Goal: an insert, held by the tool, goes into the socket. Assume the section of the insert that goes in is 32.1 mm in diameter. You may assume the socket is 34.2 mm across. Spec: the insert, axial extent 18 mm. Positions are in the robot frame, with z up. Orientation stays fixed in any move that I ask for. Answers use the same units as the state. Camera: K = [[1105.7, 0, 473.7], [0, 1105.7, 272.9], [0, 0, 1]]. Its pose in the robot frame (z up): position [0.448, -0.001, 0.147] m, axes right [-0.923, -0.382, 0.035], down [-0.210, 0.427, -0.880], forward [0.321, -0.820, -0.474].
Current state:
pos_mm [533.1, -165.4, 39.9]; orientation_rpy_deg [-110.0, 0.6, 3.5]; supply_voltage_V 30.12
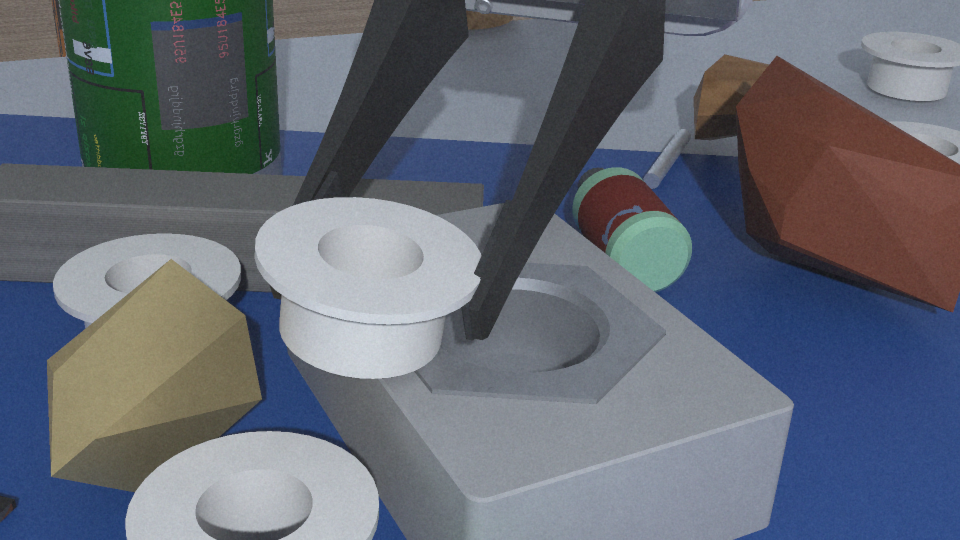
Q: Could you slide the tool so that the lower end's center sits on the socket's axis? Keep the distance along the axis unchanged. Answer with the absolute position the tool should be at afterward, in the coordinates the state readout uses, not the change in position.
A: [507.3, -185.5, 39.9]
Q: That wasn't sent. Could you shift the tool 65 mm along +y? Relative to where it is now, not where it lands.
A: [0.0, 65.0, 0.0]
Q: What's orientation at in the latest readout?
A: [-110.0, 0.6, 3.5]
